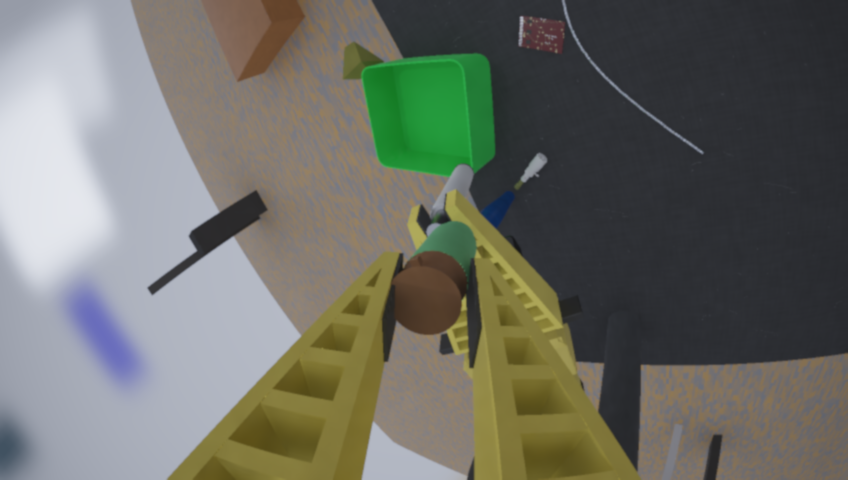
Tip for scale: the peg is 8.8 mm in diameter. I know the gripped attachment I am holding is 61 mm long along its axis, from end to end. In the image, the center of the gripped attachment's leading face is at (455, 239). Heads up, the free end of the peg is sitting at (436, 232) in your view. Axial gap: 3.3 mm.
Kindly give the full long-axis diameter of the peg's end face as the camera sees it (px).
20 px

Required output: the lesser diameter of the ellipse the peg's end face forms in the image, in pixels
18 px

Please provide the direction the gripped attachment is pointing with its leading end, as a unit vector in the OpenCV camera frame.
[0.22, -0.26, 0.94]

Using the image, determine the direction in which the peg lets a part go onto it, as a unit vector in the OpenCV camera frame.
[0.22, -0.43, 0.87]

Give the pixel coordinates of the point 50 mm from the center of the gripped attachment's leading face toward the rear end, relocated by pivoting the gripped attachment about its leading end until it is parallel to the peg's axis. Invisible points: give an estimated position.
(430, 314)

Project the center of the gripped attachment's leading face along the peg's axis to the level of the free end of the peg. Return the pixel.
(456, 236)

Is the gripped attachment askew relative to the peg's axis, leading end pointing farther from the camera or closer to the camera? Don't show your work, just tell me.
farther

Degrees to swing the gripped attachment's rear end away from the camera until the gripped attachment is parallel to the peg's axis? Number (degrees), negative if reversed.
+10
